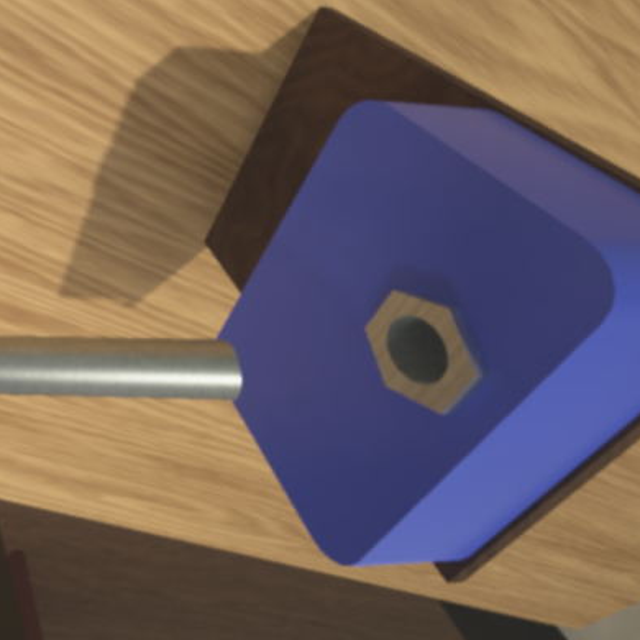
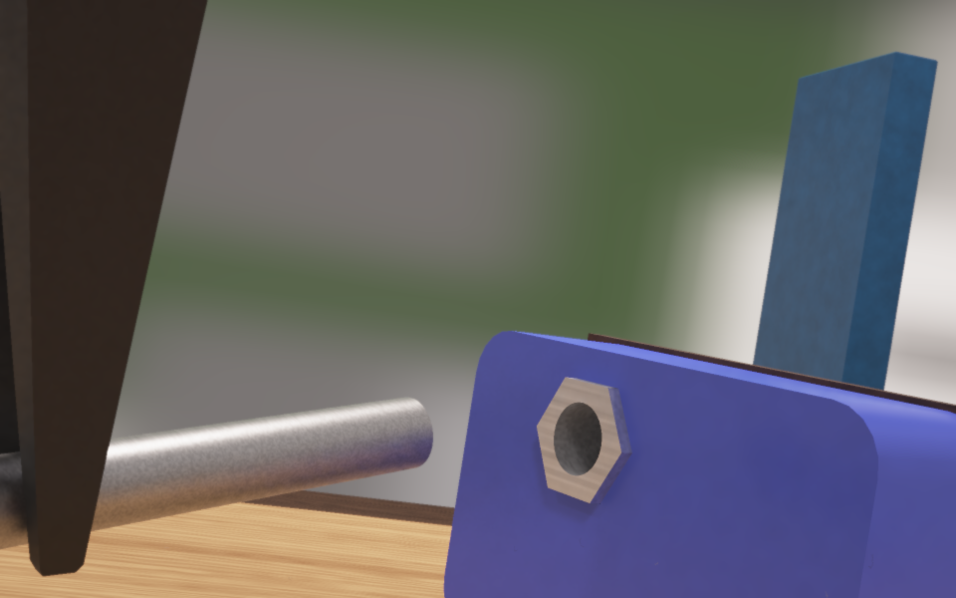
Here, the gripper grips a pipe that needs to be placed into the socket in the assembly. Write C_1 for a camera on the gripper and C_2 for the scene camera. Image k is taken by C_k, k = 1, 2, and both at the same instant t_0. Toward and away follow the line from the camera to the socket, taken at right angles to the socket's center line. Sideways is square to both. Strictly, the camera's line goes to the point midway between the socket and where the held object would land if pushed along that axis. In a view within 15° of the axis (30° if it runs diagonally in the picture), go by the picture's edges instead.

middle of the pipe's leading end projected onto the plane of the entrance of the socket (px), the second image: x=598, y=444
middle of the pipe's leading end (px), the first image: x=227, y=369
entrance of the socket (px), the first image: x=415, y=349
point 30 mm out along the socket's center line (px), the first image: x=284, y=348

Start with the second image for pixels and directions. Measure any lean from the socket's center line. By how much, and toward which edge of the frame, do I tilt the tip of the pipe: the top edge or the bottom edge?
10° toward the bottom edge

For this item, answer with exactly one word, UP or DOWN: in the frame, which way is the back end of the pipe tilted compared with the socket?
DOWN
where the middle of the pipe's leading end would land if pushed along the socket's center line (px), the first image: x=401, y=368
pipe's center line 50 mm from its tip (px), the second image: x=114, y=482

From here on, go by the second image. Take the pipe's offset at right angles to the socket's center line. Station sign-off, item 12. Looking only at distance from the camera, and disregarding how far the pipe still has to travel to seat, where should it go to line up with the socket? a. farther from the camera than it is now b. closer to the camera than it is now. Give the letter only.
a

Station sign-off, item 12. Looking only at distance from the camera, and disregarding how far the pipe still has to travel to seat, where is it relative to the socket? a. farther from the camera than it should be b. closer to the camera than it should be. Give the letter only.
b
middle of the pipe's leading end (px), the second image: x=409, y=432
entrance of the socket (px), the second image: x=577, y=438
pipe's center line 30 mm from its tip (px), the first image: x=74, y=366
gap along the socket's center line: 39.8 mm

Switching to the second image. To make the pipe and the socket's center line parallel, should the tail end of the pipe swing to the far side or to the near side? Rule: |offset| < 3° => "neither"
far side

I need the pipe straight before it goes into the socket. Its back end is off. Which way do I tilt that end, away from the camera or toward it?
Away from the camera.
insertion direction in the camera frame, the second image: [0.80, 0.12, 0.58]
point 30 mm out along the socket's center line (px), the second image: x=439, y=430

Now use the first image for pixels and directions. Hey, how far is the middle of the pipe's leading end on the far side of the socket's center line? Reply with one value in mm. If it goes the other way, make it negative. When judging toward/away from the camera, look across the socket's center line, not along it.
4.5

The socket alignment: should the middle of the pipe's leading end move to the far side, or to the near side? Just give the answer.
near side
